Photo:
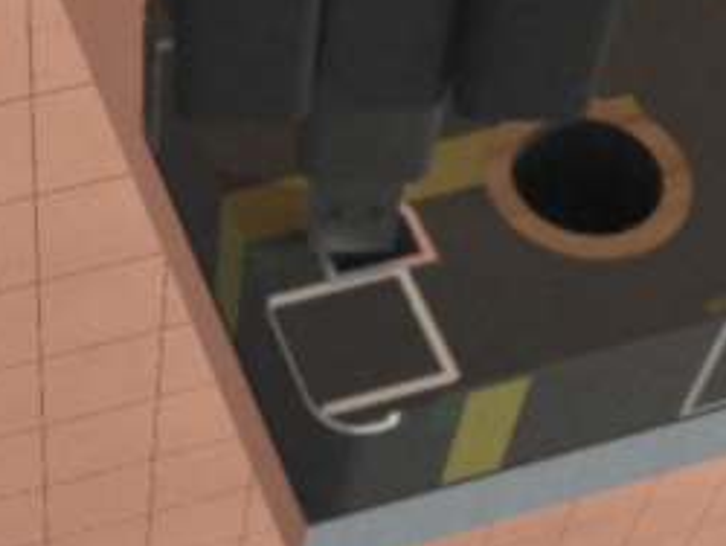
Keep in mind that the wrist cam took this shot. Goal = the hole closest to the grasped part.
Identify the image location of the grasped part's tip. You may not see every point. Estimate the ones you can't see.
(346, 222)

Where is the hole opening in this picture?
(365, 232)

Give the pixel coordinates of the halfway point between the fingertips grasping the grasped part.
(373, 41)

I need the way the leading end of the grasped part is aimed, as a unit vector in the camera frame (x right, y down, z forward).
[0.00, 0.56, 0.83]

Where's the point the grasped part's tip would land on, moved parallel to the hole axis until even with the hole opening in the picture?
(345, 230)

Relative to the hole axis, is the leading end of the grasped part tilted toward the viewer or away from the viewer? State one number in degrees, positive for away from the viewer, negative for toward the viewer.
-2

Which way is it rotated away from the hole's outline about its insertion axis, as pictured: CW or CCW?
CW

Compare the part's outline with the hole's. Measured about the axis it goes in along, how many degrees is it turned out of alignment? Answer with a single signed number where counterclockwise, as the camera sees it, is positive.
-18 degrees
